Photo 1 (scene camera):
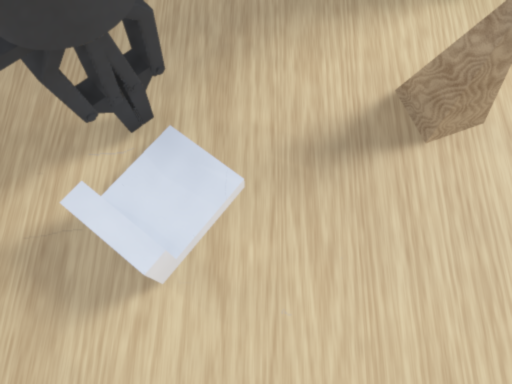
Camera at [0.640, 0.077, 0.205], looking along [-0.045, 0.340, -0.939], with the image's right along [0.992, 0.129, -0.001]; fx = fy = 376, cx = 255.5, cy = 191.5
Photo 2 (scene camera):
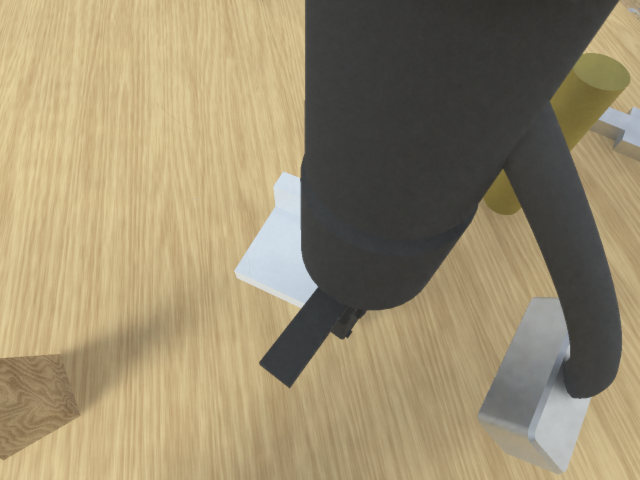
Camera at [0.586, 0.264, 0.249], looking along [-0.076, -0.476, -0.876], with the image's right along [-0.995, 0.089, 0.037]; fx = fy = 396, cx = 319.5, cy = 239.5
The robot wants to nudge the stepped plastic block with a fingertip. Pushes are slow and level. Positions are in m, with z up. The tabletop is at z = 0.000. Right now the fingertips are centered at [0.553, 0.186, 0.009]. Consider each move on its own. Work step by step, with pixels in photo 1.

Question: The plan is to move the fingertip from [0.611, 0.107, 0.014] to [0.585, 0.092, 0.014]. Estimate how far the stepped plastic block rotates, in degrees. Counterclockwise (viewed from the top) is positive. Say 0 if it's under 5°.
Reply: Center of mass: [154, 208]
Path: [206, 258] to [150, 281]
Looking along the push, its line passes 0.037 m left of the center of mass.
Pushing on the left turns it clockwise.
Answer: -16

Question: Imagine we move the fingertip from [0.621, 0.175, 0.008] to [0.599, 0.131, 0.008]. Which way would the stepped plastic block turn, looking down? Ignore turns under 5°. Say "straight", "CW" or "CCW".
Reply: Center of mass: [154, 208]
Path: [244, 146] to [194, 213]
Looking along the push, its line passes 0.019 m left of the center of mass.
Pushing on the left turns it clockwise.
Answer: CW

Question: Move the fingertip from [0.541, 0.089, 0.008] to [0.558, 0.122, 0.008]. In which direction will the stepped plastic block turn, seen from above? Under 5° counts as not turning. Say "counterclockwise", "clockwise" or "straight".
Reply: Center of mass: [154, 208]
Path: [69, 277] to [116, 220]
Looking along the push, its line passes 0.014 m left of the center of mass.
Pushing on the left turns it clockwise.
Answer: clockwise
